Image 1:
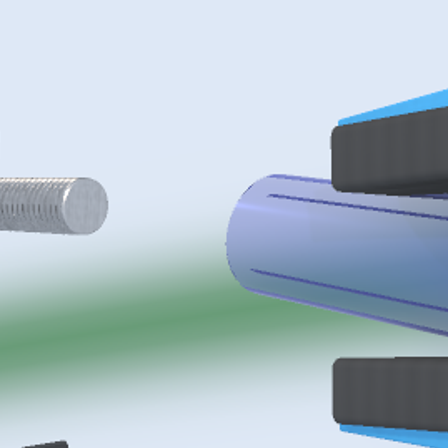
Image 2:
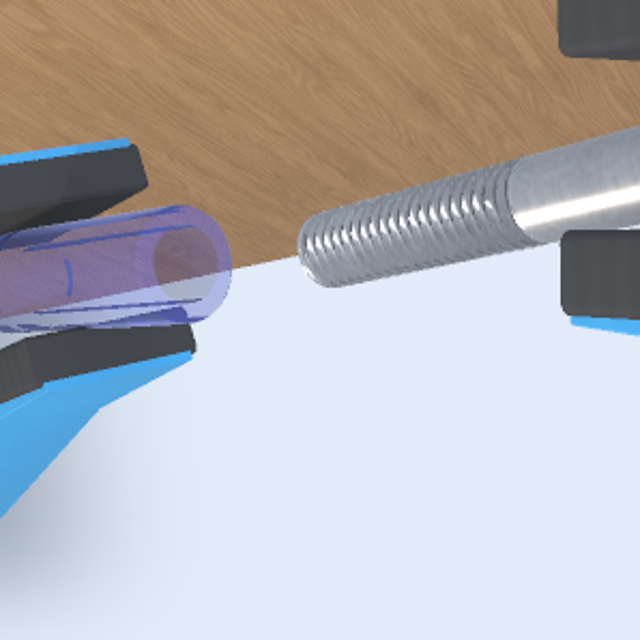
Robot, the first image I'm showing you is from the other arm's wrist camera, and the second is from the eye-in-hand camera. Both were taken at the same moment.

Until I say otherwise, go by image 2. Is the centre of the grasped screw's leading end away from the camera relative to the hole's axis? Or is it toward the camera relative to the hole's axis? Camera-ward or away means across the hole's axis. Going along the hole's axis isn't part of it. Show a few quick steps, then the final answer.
Image 2: tip at x=326, y=250, hole at x=186, y=263
Image 1: tip at x=86, y=206, hole at x=269, y=234
Let g be the gap along the axis, d the offset away from image 2's camera, and s the offset downward in image 2
s ≈ 0.2 mm
In image 2 it looks 13.9 mm out along the axis: 0.6 g + 0.8 d = 13.9
In image 1 it looks 23.6 mm out along the axis: 0.73 g - 0.68 d + 0.1 s = 23.6
Solving: g = 28.5 mm, d = -4.0 mm
Final answer: Toward
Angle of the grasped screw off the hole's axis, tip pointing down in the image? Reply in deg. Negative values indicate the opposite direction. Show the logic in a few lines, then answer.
Tip at x=326, y=250
30 mm back along its center line: x=565, y=193
If it were straight, that would be at x=570, y=224
The difference has a component of 31.8 px up in the image
At about 11.86 px/mm, that's 31.8 / 11.86 = 2.7 mm
Its back end leans asin(2.7 / 30) = 5° that way, so its tip points down in the image
Final answer: 5
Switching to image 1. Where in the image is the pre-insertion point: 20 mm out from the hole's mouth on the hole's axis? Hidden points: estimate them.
x=152, y=214
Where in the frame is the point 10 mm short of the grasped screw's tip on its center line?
x=41, y=205
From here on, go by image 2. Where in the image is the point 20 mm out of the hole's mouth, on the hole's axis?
x=300, y=251
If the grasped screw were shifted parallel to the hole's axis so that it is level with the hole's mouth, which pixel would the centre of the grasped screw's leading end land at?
x=158, y=268
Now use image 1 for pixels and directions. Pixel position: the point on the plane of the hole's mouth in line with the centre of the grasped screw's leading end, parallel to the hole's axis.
x=243, y=233
